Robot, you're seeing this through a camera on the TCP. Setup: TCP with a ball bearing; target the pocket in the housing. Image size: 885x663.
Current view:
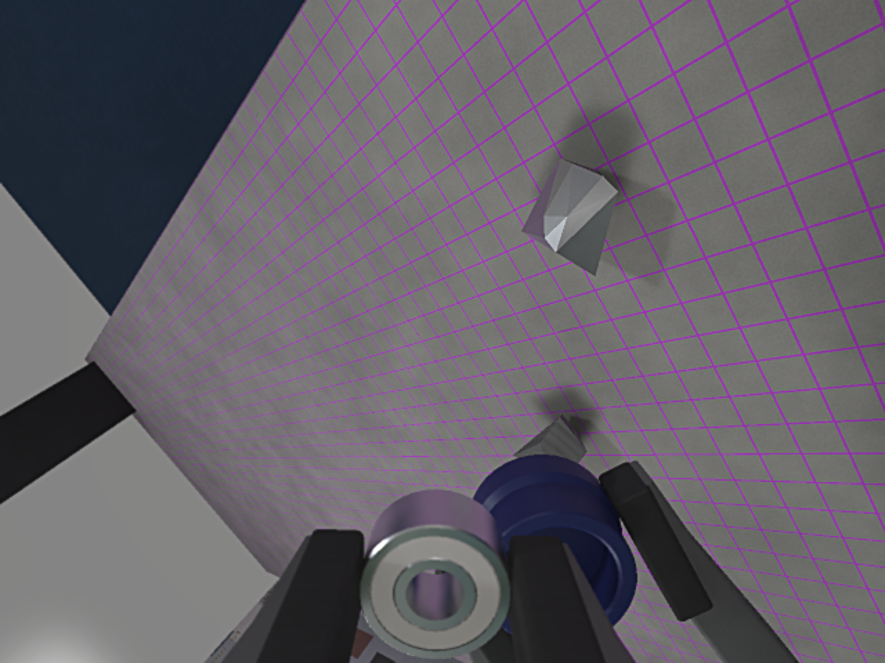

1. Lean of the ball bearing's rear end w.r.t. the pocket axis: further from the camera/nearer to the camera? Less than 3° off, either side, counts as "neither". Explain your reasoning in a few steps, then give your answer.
If it were straight, the ball bearing would be seen about 36° from end-on
It's seen about 36° from end-on
Its rear end leans 36 - 36 = 0°
Answer: neither
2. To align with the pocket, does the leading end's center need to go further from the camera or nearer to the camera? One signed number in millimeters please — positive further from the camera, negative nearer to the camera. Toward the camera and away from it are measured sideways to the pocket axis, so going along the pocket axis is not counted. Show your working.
Leading end at [436, 551], pocket at [559, 582]
Gap along the axis ≈ 11.7 mm
Pushed straight in, it lands at [437, 513]
Its miss has a component of 84.3 px nearer to the camera
Scale that way ≈ 4.46 px/mm
Offset = 84.3 / 4.46 = 18.9 mm
Answer: +18.9
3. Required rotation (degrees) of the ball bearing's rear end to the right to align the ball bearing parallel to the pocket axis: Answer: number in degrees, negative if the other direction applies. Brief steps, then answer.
Leading end at [436, 551]
10 mm back along its center line: [435, 592]
If it were straight, that would be at [435, 592]
The difference has a component of 0.0 px to the right
At about 6.4 px/mm, that's 0.0 / 6.4 = 0.0 mm
Its rear end leans asin(0.0 / 10) = 0° that way
Answer: 0
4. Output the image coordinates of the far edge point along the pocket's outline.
[566, 633]
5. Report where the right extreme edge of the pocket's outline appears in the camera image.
[619, 574]
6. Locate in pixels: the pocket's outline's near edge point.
[551, 529]
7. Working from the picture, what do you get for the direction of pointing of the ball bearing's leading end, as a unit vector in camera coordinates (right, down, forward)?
[0.02, -0.20, 0.98]
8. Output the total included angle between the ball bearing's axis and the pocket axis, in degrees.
0°
